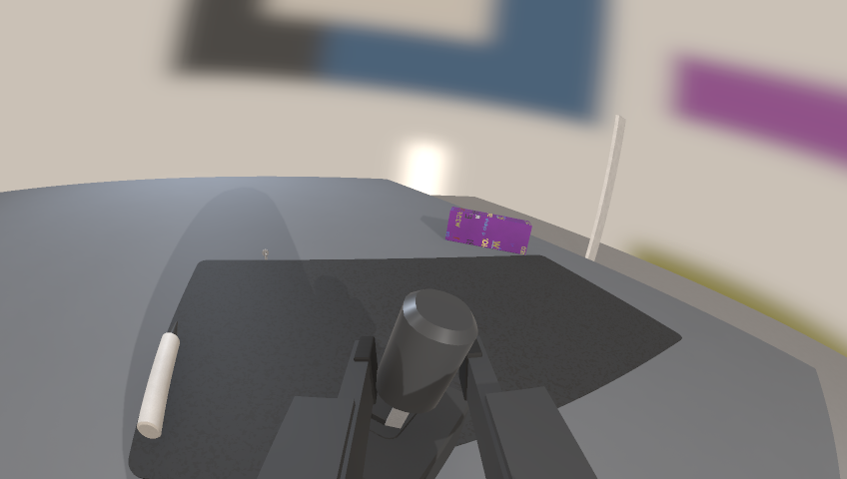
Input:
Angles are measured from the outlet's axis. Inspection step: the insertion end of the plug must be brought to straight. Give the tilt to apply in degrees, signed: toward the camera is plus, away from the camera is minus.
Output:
5°

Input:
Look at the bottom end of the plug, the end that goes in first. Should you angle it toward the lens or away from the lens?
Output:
toward

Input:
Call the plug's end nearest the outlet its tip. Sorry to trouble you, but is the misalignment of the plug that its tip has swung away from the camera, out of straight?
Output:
Yes

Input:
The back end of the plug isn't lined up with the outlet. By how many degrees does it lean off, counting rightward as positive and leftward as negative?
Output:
+11°

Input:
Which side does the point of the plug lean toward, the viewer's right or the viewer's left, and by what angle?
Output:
The viewer's left, 11°

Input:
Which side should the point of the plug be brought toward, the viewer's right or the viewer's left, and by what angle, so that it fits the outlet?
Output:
The viewer's right, 11°

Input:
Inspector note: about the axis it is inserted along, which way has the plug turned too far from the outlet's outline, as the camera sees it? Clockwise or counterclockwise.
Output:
counterclockwise

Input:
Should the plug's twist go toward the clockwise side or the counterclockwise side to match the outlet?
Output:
clockwise

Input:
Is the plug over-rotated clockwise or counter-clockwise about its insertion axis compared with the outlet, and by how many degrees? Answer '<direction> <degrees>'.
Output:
counter-clockwise 29

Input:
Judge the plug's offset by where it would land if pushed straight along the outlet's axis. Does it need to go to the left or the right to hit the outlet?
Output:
left

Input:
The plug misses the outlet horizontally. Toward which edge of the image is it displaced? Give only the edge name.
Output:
right

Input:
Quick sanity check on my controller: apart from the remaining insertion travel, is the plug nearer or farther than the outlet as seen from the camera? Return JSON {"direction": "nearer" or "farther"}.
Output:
{"direction": "nearer"}
